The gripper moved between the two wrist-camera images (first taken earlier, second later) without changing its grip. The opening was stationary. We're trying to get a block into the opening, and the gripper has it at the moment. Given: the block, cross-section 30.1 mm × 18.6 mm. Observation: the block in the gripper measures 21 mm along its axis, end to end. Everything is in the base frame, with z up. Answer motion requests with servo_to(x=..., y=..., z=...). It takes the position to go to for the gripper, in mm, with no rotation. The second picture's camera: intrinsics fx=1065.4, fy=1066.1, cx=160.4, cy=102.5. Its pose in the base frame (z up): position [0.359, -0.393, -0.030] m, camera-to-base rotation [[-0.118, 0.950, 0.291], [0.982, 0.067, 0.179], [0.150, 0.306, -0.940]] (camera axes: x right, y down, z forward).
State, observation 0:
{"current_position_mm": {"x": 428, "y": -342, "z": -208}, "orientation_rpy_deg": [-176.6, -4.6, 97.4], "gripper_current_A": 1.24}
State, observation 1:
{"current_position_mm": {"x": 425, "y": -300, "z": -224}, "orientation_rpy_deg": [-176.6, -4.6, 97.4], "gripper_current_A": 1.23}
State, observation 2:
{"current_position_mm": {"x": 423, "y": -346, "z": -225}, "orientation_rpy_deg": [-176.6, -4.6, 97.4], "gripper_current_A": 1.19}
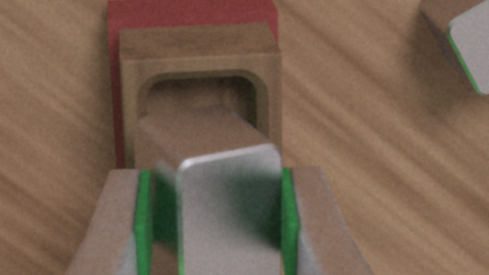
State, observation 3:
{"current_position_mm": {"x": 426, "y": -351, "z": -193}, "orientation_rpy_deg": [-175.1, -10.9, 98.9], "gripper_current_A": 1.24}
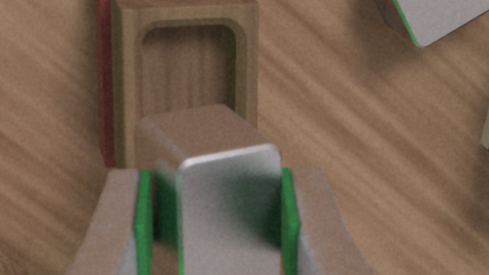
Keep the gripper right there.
servo_to(x=426, y=-351, z=-193)
